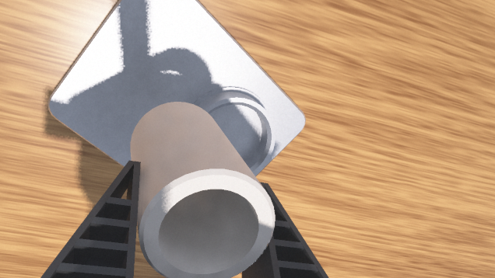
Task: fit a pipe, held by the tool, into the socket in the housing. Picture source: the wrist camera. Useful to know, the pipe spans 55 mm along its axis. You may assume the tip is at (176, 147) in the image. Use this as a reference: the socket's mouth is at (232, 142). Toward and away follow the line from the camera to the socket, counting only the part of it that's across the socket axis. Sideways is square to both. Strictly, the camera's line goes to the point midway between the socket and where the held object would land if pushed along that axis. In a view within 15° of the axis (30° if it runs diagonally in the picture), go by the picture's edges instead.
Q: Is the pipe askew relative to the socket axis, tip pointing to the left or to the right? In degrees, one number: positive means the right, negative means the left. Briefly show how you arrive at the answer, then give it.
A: Tip at (176, 147)
50 mm back along its center line: (205, 223)
If it were straight, that would be at (199, 222)
The difference has a component of 4.9 px to the right
At about 4.09 px/mm, that's 4.9 / 4.09 = 1.2 mm
Its rear end leans asin(1.2 / 50) = 1° that way, so its tip points to the left
Answer: -1

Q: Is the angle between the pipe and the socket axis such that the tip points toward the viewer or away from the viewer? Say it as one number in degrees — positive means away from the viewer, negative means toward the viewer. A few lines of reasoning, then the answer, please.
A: If it were straight, the pipe would be seen about 22° from end-on
It's seen about 23° from end-on
Its rear end leans 23 - 22 = 1° away from the viewer, so its tip points toward the viewer
Answer: -1

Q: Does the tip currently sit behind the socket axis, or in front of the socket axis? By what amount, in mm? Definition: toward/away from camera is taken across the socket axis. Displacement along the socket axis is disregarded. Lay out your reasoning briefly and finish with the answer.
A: Tip at (176, 147), socket at (232, 142)
Gap along the axis ≈ 38.5 mm
Pushed straight in, it lands at (167, 116)
Its miss has a component of 53.9 px toward the viewer
Scale that way ≈ 2.08 px/mm
Offset = 53.9 / 2.08 = 25.9 mm
Answer: 25.9 mm in front

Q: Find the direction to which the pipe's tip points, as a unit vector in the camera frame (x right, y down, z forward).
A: [-0.18, -0.51, 0.84]

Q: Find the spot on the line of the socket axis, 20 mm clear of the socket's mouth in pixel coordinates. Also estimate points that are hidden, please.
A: (243, 159)

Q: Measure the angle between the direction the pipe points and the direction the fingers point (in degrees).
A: 33
